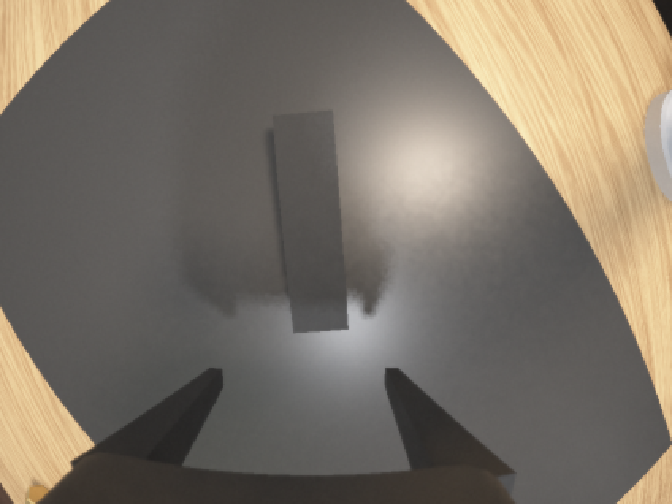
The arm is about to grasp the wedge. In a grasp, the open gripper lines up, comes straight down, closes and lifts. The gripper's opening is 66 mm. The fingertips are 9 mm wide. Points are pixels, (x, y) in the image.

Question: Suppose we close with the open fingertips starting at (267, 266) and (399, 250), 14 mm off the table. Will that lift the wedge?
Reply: No
